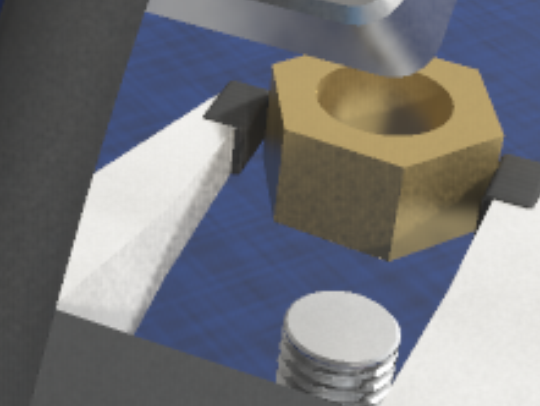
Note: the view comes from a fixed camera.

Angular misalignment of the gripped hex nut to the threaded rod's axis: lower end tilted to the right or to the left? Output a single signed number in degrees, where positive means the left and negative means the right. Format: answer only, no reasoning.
0
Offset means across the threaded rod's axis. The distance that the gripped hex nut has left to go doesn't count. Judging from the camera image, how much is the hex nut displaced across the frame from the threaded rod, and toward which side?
1.0 mm toward the right
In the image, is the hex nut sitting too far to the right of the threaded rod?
Yes
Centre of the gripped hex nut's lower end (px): [369, 190]
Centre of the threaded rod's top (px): [342, 325]
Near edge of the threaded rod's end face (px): [336, 360]
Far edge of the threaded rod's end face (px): [347, 292]
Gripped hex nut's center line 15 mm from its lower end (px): [380, 123]
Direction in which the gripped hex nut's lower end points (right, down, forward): [-0.02, 0.84, 0.55]
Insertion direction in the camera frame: [-0.02, 0.83, 0.56]
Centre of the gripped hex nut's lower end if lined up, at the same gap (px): [364, 189]
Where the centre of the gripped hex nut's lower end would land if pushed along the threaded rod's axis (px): [347, 326]
